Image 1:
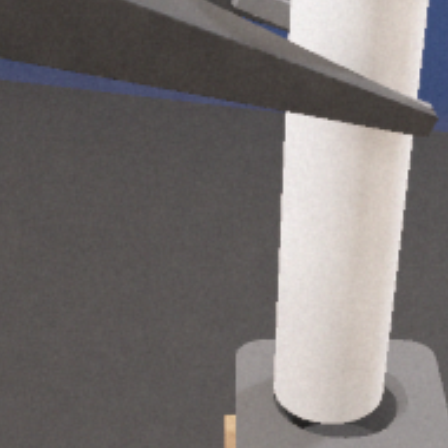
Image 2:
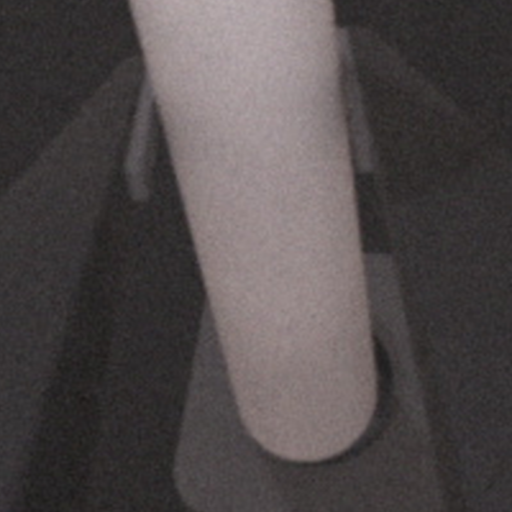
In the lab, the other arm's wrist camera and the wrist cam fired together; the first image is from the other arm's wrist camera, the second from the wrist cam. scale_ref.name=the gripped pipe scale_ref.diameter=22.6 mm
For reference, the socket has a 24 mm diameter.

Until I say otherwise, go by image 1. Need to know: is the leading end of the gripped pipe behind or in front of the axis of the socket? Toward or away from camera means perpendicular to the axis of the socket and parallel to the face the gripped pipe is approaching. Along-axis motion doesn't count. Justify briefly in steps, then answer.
Image 1: leading end at (328, 387), socket at (341, 396)
Image 2: leading end at (306, 387), socket at (318, 375)
Let g be the gap along the axis, d the offset away from image 1's camera, and s the offset to the right in image 1
s ≈ -2.7 mm
In image 1 it looks 1.7 mm out along the axis: 0.81 g + 0.59 d = 1.7
In image 2 it looks -2.4 mm across the axis (right is positive): -0.88 d + 0.48 s = -2.4
Solving: g = 1.2 mm, d = 1.3 mm
Answer: behind
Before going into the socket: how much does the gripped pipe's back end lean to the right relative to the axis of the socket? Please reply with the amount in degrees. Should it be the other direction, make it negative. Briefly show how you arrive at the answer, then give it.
Leading end at (328, 387)
50 mm back along its center line: (345, 176)
If it were straight, that would be at (339, 167)
The difference has a component of 6.3 px to the right
At about 5.47 px/mm, that's 6.3 / 5.47 = 1.2 mm
Its back end leans asin(1.2 / 50) = 1° that way, so its leading end points to the left
Answer: 1
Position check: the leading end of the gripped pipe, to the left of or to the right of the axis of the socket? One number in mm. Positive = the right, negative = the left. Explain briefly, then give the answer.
Leading end at (328, 387), socket at (341, 396)
Gap along the axis ≈ 1.2 mm
Pushed straight in, it lands at (328, 392)
Its miss has a component of 13.1 px to the left
Scale that way ≈ 4.81 px/mm
Offset = 13.1 / 4.81 = 2.7 mm
Answer: -2.7
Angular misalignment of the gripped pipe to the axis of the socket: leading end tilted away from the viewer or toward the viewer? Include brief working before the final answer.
If it were straight, the gripped pipe would be seen about 54° from end-on
It's seen about 51° from end-on
Its back end leans 54 - 51 = 3° toward the viewer, so its leading end points away from the viewer
Answer: away
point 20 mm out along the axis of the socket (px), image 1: (345, 315)
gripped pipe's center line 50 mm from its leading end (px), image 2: (270, 197)
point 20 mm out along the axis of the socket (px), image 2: (297, 309)
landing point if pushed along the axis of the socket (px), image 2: (307, 390)
